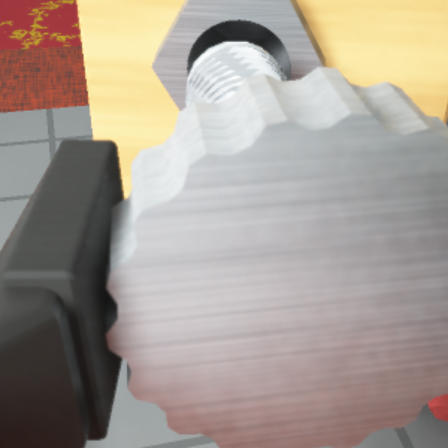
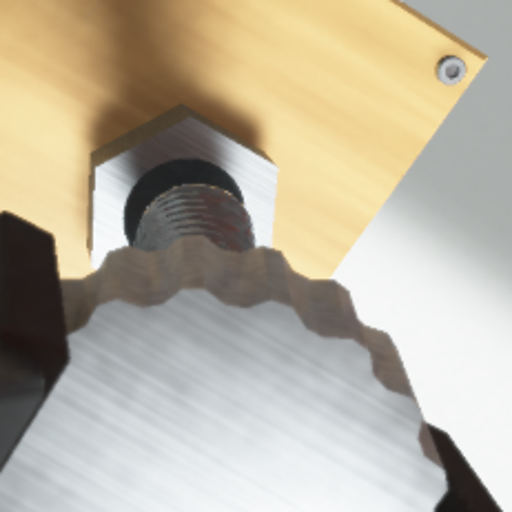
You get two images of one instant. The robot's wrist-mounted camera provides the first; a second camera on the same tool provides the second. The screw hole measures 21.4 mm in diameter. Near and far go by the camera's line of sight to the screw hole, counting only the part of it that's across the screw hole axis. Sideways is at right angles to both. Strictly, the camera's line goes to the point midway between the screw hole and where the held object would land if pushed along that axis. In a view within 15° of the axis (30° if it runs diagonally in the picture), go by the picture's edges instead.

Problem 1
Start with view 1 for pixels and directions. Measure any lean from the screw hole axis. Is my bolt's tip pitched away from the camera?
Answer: Yes.
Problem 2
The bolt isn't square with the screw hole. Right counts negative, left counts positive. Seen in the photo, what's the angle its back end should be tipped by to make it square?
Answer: 10°
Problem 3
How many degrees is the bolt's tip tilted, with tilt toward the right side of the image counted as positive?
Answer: -10°
